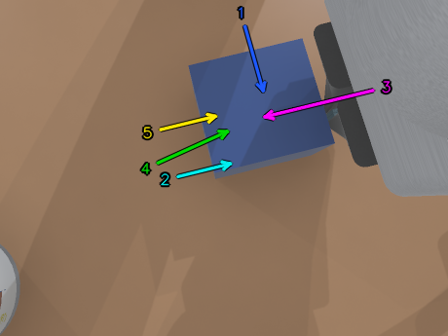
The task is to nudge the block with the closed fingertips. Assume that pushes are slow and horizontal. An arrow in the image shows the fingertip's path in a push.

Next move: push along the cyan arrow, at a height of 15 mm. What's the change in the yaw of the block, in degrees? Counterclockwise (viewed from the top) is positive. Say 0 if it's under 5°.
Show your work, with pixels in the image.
The push goes from [177, 176] to [230, 163].
In the image, it goes mostly right.
The center of mass is at [255, 114]. Projected to the push's height, it's at [253, 118].
The push's line passes below the center of mass.
Pushing right, below the center of mass, turns it counterclockwise.
Answer: 9
